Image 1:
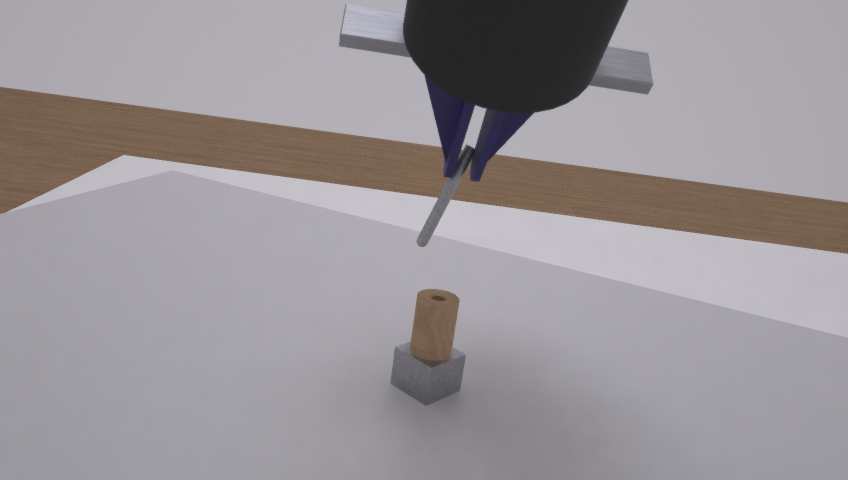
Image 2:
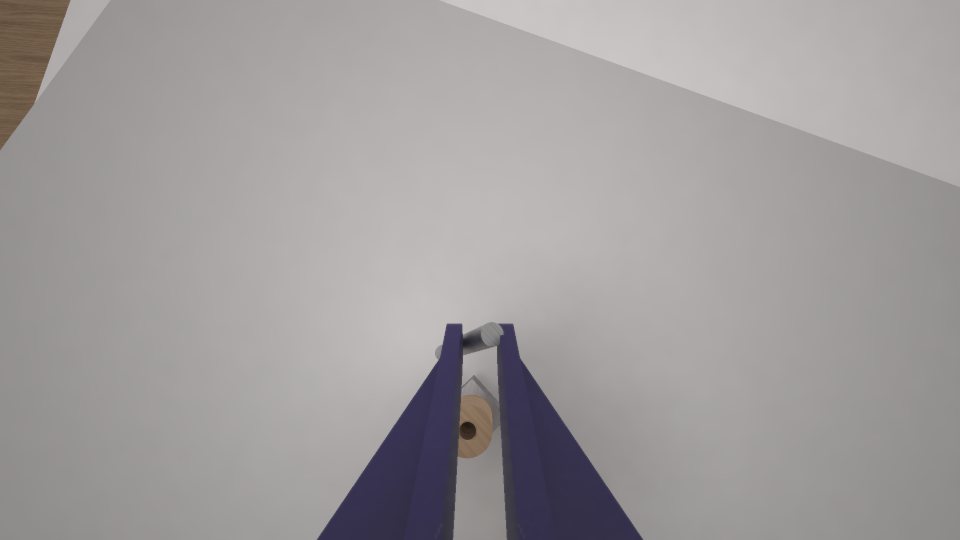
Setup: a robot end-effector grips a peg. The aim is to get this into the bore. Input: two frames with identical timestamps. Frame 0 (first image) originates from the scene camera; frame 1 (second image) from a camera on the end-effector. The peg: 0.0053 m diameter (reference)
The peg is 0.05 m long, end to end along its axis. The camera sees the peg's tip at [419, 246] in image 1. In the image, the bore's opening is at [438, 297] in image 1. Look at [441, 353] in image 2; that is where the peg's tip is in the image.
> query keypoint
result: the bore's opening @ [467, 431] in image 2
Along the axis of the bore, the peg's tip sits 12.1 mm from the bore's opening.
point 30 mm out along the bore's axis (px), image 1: [448, 230]
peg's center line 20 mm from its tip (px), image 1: [440, 207]
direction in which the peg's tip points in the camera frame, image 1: [-0.46, 0.88, 0.16]
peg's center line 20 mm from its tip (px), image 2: [456, 347]
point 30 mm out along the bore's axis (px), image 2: [460, 458]
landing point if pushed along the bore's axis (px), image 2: [445, 352]
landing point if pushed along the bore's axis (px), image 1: [416, 271]

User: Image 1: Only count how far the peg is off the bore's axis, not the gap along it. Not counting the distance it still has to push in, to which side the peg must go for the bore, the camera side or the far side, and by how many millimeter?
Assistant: To the camera side, 26.7 mm.

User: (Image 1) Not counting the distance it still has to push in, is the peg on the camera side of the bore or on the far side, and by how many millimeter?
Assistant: On the far side, 26.7 mm.

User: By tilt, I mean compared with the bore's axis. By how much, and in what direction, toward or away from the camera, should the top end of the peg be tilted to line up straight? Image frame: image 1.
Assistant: 9° toward the camera

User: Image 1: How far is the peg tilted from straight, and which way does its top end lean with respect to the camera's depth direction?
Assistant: 9 degrees, top end away from the camera

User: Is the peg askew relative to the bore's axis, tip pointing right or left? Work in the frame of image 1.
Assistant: left

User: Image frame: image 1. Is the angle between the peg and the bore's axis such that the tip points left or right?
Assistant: left

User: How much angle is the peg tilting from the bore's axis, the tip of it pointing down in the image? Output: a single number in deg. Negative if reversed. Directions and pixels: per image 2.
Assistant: 7

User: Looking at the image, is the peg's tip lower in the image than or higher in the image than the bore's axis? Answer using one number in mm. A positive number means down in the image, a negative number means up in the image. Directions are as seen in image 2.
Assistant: -27.6

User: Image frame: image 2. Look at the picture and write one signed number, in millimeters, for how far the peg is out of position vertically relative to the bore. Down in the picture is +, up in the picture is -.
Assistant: -27.6 mm
